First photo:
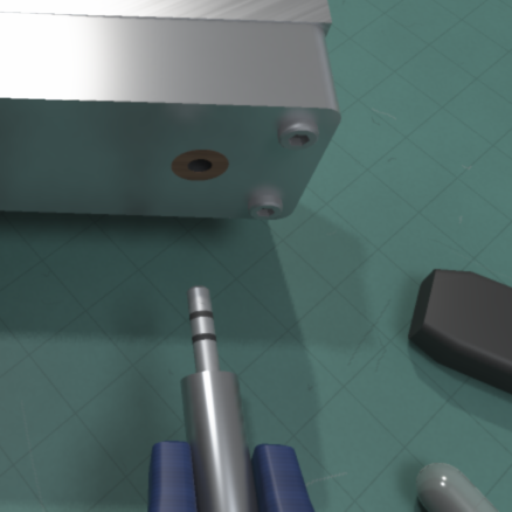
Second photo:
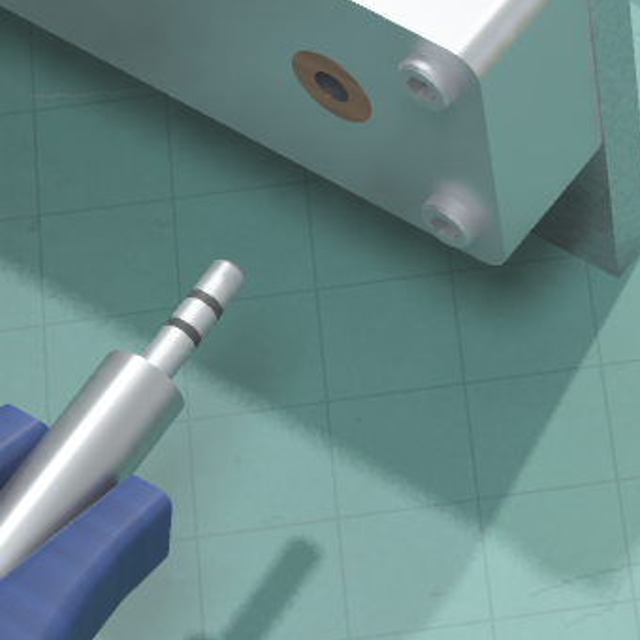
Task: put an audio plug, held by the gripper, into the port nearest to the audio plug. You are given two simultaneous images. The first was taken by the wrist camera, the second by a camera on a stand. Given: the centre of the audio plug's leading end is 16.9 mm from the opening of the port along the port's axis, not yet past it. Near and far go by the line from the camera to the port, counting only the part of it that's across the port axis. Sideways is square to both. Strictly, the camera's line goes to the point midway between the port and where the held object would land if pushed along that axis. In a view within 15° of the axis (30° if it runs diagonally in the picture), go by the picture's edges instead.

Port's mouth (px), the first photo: (199, 165)
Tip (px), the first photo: (197, 288)
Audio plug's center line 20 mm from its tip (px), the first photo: (214, 423)
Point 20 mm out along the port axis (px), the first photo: (207, 284)
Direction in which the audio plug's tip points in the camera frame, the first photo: [-0.04, -0.84, 0.55]
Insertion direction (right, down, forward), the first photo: [0.03, -0.84, 0.55]
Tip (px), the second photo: (232, 268)
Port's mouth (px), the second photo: (331, 86)
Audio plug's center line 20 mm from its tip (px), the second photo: (107, 431)
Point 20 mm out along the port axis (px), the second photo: (198, 237)
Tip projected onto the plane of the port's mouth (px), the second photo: (342, 142)
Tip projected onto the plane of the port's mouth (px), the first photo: (191, 193)
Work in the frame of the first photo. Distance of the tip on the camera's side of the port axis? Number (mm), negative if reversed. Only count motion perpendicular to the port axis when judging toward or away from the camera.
-8.5
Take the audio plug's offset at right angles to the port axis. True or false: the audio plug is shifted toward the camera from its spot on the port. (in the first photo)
False
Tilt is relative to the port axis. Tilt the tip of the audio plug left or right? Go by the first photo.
Right
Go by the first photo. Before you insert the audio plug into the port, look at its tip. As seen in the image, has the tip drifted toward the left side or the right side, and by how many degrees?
The left side, 4 degrees
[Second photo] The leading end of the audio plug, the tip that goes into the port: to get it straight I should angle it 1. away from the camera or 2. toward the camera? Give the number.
2
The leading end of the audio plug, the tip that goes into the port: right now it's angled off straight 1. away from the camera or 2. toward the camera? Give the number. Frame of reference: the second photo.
1
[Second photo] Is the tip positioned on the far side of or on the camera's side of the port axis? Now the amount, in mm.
7.6 mm to the far side
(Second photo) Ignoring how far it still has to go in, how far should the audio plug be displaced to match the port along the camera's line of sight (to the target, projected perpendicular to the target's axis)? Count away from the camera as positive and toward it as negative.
-7.6 mm
